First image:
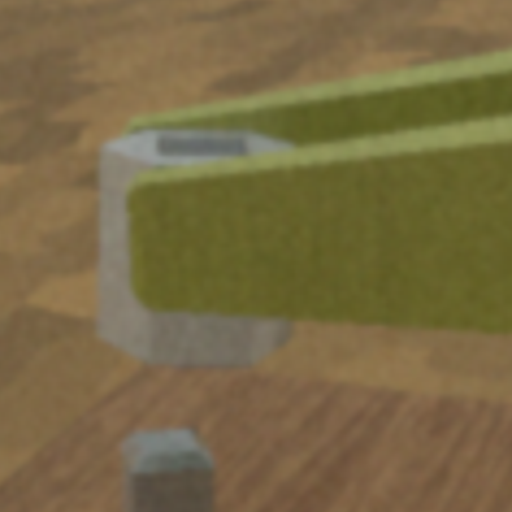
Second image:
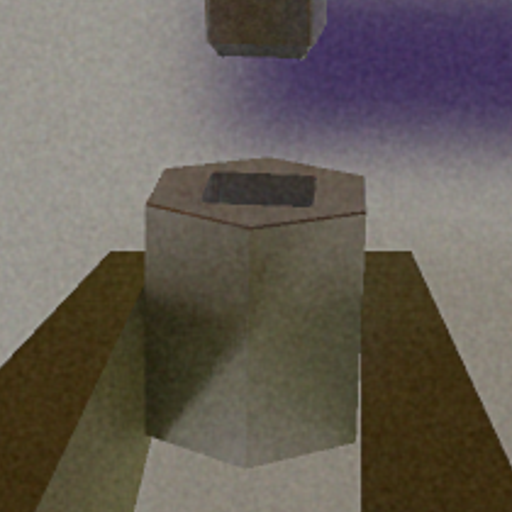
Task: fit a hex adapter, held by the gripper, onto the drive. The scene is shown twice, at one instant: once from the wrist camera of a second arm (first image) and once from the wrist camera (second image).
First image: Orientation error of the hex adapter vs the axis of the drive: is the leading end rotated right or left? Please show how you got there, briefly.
Leading end at (195, 339)
20 mm back along its center line: (199, 208)
If it were straight, that would be at (192, 209)
The difference has a component of 7.4 px right
At about 6.86 px/mm, that's 7.4 / 6.86 = 1.1 mm
Its back end leans asin(1.1 / 20) = 3° that way, so its leading end points left
Final answer: Left
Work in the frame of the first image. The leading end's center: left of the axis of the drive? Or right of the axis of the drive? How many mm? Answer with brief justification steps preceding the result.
Leading end at (195, 339), drive at (167, 441)
Gap along the axis ≈ 16.1 mm
Pushed straight on, it lands at (197, 438)
Its miss has a component of 30.4 px right
Scale that way ≈ 6.57 px/mm
Offset = 30.4 / 6.57 = 4.6 mm
Final answer: 4.6 mm right
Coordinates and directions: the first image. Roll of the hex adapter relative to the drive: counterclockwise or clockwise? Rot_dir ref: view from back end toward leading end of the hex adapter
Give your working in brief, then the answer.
Across its leading end, its midline runs from (103, 337) to (286, 340)
Matched to the drive, that would run from (104, 340) to (285, 337)
So it's rolled about 6° clockwise
Final answer: Clockwise
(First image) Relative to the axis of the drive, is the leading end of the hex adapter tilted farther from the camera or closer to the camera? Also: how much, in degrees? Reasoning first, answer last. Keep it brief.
If it were straight, the hex adapter would be seen about 70° from end-on
It's seen about 72° from end-on
Its back end leans 72 - 70 = 2° farther from the camera, so its leading end points closer to the camera
Final answer: 2 deg closer
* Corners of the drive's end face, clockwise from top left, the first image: (128, 431), (195, 425), (206, 452), (137, 457)
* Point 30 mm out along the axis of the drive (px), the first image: (161, 252)
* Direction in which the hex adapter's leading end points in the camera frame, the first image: [-0.02, 0.95, 0.31]
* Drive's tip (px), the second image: (268, 48)
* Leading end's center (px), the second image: (260, 188)
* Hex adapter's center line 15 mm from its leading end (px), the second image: (257, 305)
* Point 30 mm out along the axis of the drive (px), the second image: (270, 279)
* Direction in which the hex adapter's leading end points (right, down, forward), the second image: [0.04, -0.97, -0.25]
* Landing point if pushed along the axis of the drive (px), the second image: (258, 58)
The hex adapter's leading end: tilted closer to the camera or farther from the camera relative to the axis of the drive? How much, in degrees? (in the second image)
3 deg farther
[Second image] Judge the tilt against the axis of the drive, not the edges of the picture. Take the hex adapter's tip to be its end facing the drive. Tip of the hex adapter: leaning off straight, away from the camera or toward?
Away
